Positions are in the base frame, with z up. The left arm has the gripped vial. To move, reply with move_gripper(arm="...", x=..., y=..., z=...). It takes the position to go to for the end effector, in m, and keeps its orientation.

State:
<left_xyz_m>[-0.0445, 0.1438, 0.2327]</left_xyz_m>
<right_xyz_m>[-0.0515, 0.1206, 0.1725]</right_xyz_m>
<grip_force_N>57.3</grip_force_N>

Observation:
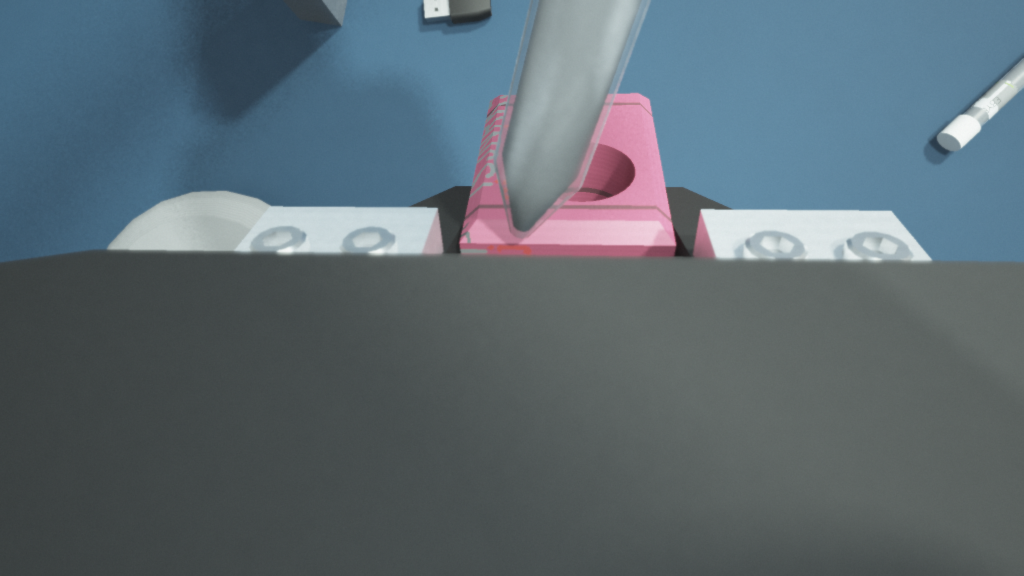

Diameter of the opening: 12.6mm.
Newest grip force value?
57.3 N
